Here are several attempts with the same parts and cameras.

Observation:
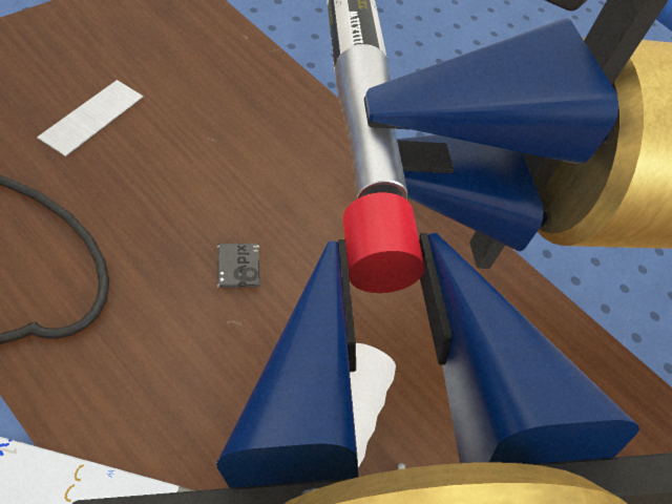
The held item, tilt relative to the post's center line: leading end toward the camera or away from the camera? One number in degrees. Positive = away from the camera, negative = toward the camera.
0
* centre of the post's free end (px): (382, 198)

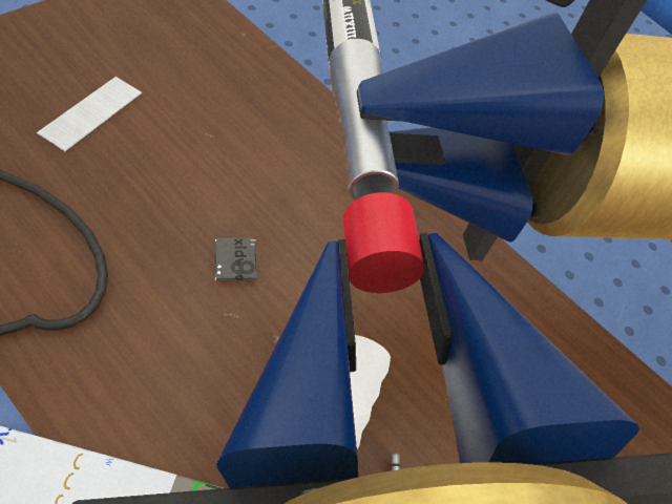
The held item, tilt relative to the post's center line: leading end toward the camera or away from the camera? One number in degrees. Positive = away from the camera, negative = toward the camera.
0
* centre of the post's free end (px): (373, 188)

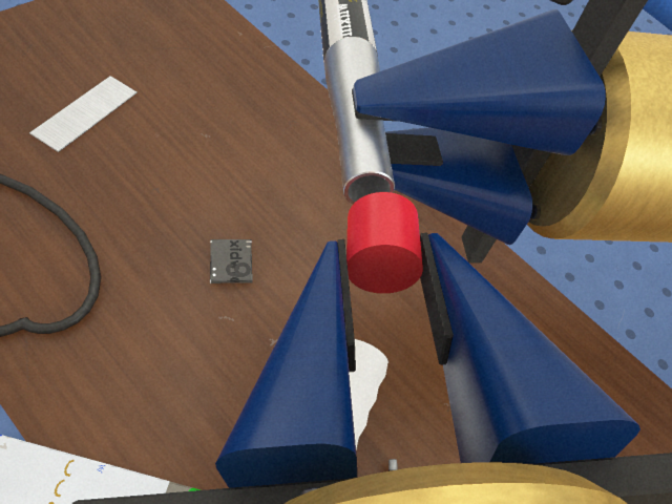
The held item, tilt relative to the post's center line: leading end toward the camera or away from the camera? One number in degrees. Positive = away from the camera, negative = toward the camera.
7
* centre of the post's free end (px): (369, 190)

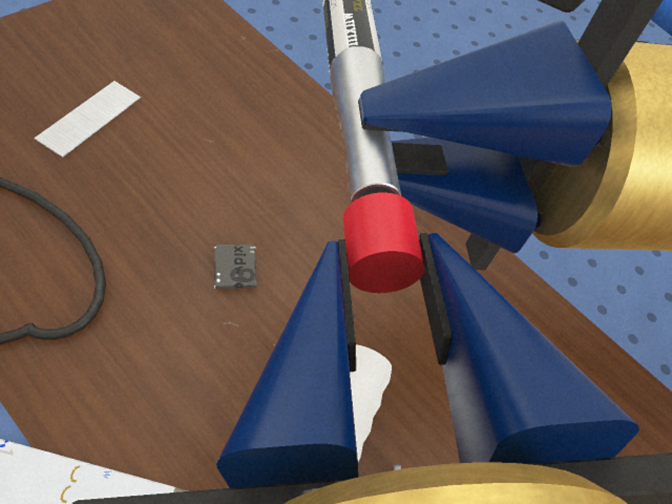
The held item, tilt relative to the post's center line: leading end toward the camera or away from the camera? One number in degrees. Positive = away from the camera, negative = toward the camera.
0
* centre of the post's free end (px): (375, 201)

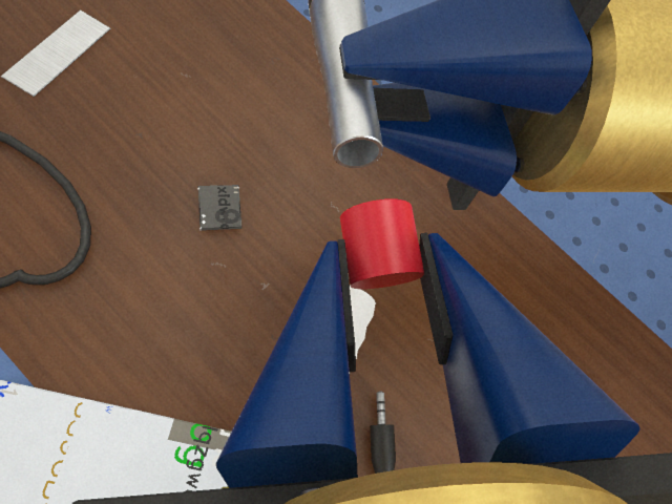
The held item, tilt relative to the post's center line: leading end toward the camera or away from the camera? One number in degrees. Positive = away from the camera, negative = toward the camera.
-14
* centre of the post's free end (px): (358, 153)

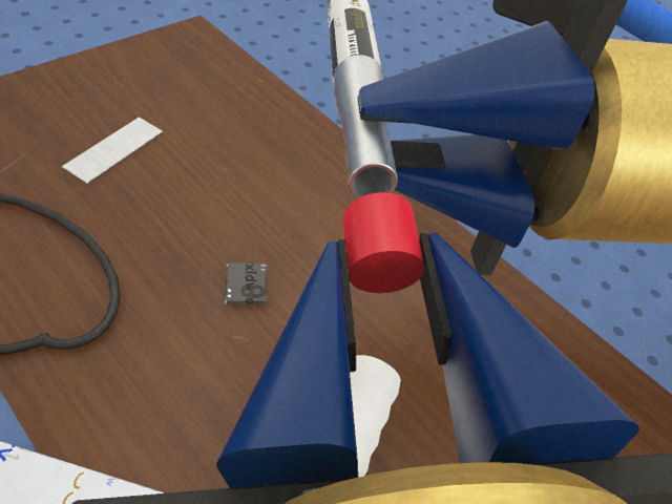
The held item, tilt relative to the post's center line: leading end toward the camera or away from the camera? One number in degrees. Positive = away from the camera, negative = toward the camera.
-7
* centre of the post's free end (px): (373, 183)

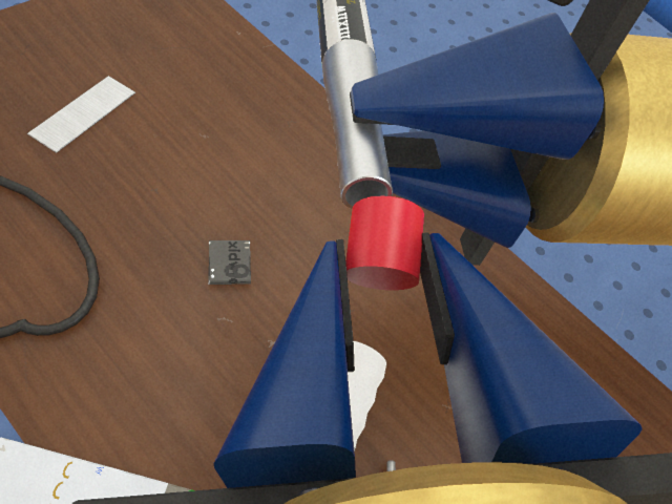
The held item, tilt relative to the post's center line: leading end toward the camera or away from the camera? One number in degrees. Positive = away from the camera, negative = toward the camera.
-14
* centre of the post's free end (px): (366, 194)

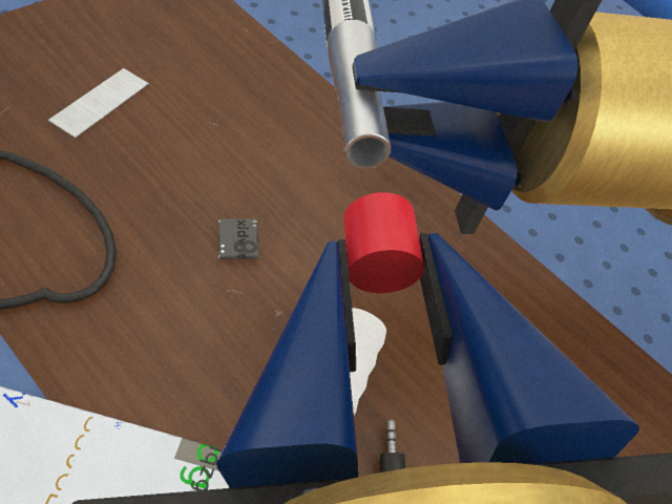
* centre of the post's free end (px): (367, 152)
